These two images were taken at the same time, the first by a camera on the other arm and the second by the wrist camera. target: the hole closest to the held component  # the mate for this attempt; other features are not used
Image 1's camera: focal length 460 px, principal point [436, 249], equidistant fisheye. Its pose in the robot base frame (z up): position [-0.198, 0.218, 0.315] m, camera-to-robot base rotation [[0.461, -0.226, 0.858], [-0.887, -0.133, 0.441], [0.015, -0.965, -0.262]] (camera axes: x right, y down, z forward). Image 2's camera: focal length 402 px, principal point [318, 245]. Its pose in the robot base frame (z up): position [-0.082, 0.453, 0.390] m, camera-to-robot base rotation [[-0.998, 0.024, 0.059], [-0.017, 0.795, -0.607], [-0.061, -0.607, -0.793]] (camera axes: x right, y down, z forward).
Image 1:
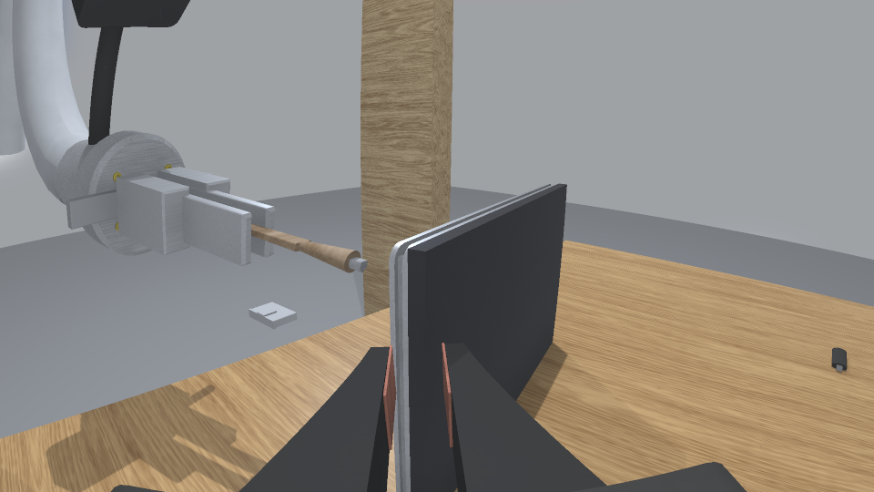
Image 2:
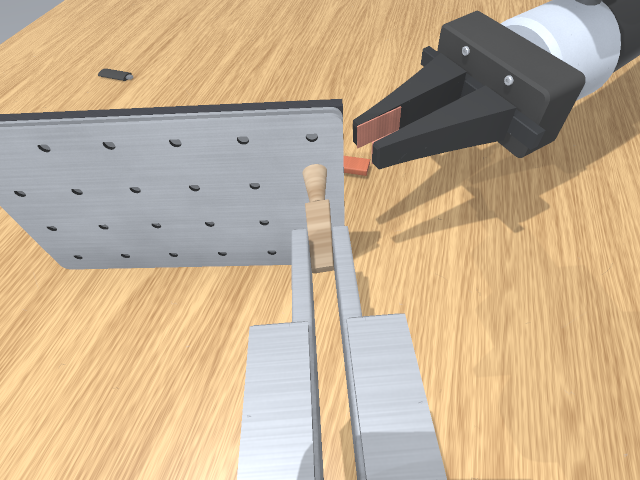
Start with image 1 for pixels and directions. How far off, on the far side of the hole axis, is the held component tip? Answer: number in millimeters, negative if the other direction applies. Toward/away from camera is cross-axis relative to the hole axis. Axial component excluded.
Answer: -1
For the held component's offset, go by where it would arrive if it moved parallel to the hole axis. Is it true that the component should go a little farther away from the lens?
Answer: Yes
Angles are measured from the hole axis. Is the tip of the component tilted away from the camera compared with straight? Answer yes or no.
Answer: yes
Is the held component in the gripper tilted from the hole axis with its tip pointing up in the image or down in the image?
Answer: down
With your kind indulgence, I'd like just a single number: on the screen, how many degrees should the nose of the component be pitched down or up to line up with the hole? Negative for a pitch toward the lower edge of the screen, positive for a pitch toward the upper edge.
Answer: +6.0°
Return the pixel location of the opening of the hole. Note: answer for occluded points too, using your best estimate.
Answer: [413, 269]
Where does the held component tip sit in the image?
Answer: [363, 265]
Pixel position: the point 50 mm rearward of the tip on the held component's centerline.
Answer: [262, 232]
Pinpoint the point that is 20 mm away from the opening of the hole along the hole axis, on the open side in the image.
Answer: [365, 260]
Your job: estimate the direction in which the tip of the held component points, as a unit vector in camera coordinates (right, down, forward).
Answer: [0.91, 0.25, -0.33]
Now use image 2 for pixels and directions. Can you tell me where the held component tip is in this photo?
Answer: [314, 166]
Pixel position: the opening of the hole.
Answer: [311, 137]
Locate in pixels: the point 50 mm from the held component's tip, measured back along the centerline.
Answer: [320, 241]
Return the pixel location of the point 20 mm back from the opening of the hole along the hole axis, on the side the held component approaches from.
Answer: [310, 164]
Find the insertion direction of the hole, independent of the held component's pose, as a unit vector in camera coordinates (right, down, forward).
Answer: [0.02, -0.79, 0.61]
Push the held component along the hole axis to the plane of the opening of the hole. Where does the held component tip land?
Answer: [315, 138]
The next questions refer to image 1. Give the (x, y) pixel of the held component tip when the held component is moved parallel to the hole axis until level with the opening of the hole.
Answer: [411, 274]
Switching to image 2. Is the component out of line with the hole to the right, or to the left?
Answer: right
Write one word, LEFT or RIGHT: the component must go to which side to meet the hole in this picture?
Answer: LEFT
